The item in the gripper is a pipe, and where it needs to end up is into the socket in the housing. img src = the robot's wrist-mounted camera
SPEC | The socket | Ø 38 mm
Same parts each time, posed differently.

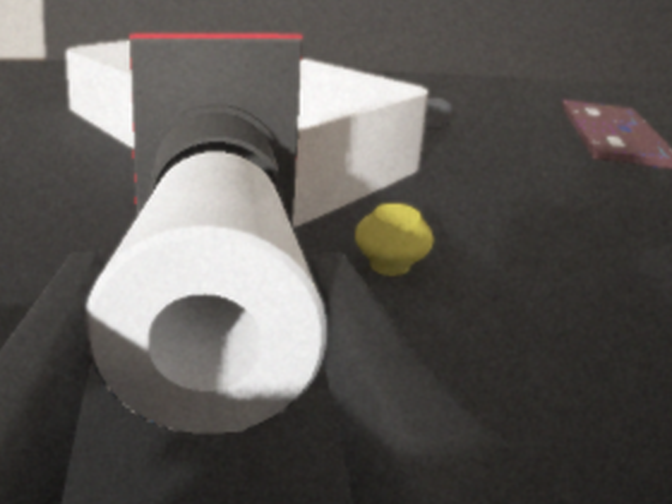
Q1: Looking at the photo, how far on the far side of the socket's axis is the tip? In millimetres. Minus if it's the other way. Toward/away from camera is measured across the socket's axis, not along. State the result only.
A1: 0.1

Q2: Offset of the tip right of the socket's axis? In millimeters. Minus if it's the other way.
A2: -0.2
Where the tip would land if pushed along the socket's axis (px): [215, 201]

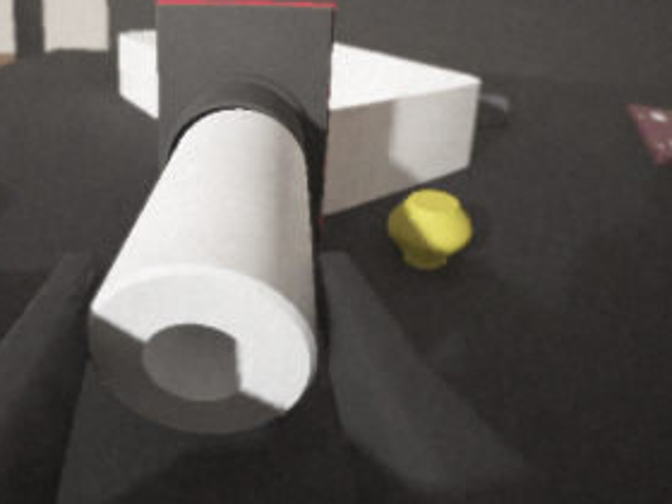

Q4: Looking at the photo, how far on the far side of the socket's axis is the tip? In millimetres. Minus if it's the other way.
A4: -1.0

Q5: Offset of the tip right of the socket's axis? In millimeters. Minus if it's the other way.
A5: 1.9
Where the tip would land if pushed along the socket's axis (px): [240, 169]

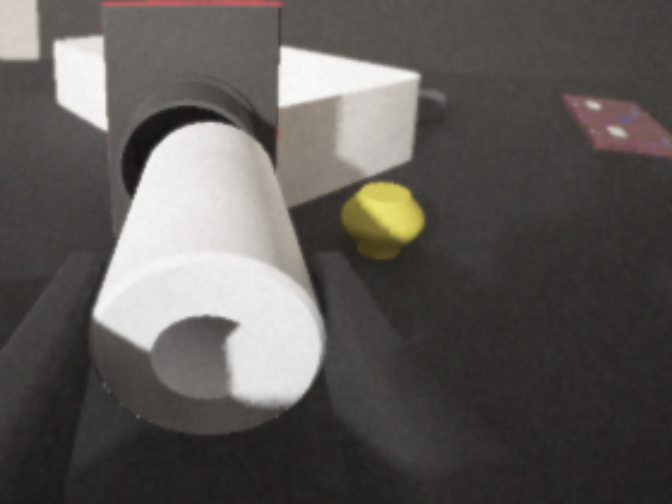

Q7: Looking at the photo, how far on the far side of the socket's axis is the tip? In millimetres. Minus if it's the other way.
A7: 3.5

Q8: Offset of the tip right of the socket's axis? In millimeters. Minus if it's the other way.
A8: 6.2
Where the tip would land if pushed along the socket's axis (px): [209, 183]

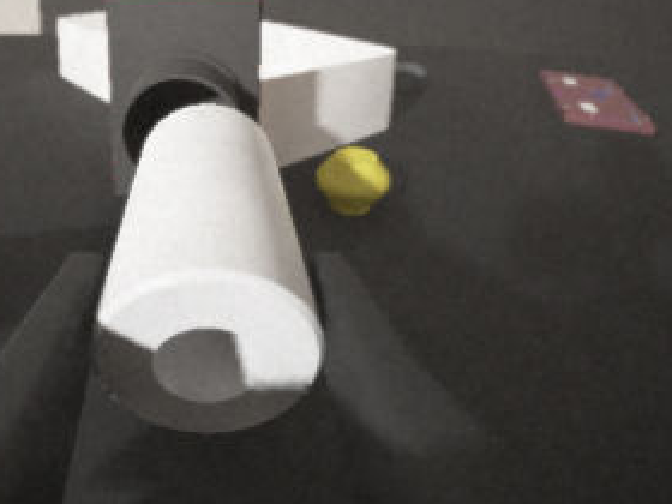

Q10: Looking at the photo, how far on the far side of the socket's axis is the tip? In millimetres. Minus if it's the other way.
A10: -1.9

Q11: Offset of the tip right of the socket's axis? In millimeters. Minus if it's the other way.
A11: 8.9
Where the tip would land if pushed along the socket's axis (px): [207, 130]

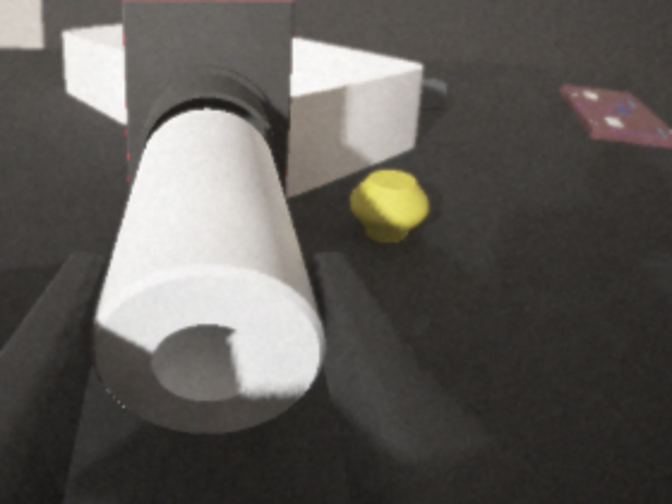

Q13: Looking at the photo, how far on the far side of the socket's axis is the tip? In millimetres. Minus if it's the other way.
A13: 0.0

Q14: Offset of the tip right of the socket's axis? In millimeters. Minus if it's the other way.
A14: 0.0
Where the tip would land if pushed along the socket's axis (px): [207, 159]

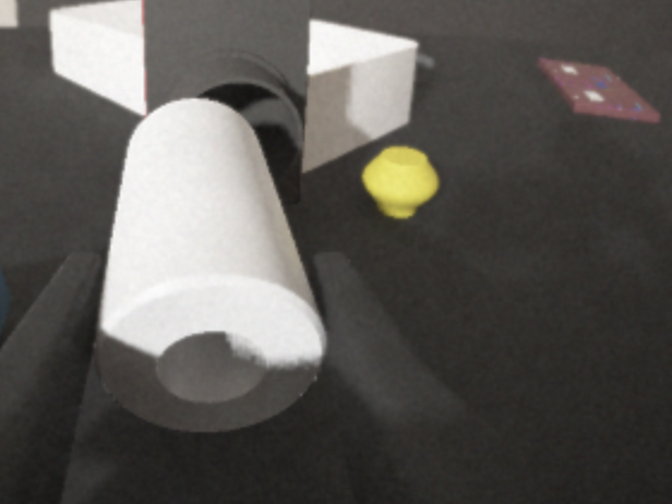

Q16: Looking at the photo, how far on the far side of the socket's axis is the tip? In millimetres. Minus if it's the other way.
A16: -3.0

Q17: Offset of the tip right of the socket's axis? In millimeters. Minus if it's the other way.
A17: -13.0
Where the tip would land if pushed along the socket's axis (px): [192, 143]

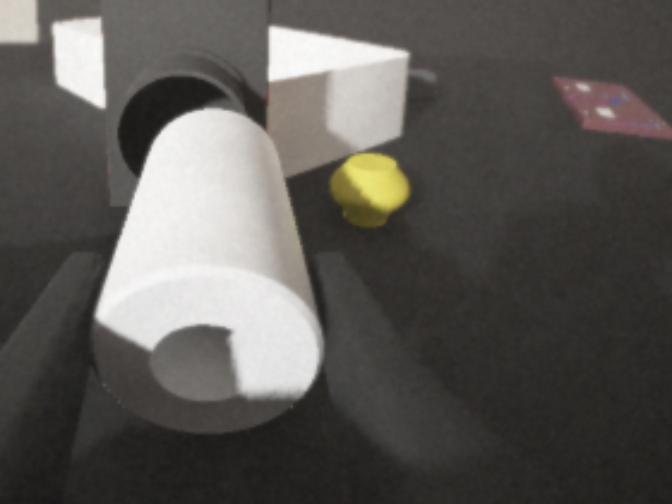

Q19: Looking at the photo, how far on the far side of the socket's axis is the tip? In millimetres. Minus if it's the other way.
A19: 5.3

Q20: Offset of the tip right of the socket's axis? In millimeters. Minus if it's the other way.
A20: 9.7
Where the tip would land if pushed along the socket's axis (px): [213, 156]

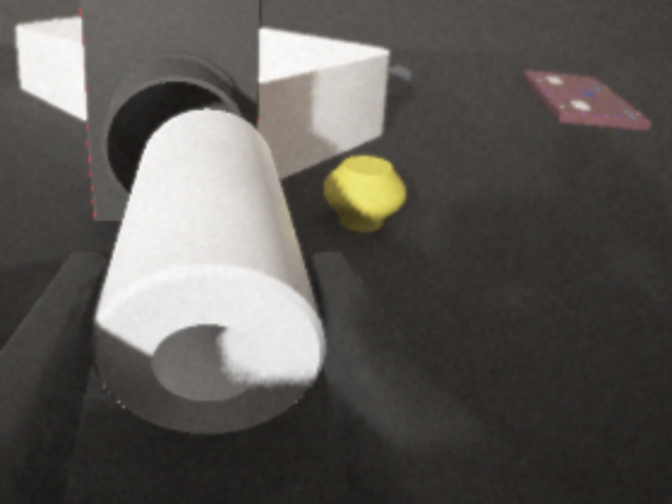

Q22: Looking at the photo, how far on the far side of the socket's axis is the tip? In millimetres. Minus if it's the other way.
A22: 7.9

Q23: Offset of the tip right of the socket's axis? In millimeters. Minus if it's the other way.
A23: 7.7
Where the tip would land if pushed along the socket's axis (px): [206, 169]
